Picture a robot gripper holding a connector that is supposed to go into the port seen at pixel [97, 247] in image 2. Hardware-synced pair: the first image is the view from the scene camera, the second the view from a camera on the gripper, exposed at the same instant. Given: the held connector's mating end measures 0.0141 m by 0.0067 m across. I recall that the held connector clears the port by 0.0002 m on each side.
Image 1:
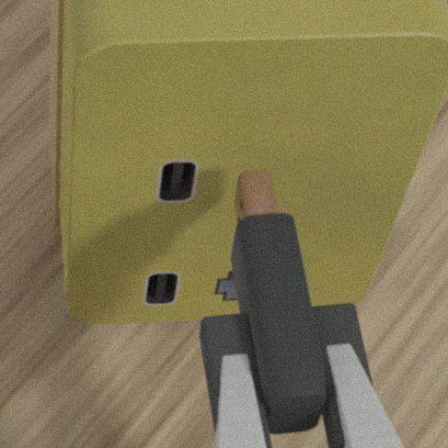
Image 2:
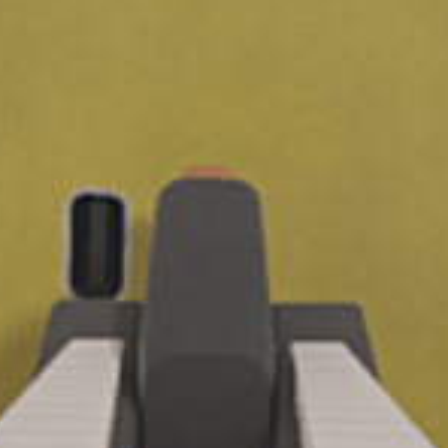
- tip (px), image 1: (251, 188)
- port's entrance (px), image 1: (177, 181)
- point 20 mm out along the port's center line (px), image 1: (186, 263)
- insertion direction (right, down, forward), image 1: [-0.07, -0.86, 0.51]
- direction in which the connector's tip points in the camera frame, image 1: [-0.11, -0.87, 0.48]
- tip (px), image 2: (208, 220)
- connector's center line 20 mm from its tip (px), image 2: (207, 291)
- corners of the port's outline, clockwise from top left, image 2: (70, 191), (126, 194), (123, 301), (68, 298)
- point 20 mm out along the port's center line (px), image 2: (74, 313)
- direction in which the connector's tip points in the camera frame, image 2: [0.00, -0.28, 0.96]
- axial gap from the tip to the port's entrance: 7.2 mm
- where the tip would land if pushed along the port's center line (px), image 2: (211, 200)
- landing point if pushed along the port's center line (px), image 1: (247, 159)
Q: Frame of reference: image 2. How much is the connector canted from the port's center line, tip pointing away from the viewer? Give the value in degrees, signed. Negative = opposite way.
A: -1
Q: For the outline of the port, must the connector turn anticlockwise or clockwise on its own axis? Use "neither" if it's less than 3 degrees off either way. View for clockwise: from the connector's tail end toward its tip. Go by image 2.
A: neither
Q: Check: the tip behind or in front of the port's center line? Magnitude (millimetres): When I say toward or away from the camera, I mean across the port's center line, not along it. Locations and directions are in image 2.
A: 9.7 mm in front
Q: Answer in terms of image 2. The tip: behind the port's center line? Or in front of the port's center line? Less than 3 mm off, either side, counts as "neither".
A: in front
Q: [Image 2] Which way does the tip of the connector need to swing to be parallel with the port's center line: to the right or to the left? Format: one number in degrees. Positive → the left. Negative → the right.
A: -3
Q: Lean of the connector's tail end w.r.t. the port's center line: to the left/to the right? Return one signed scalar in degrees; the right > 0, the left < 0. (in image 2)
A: 3
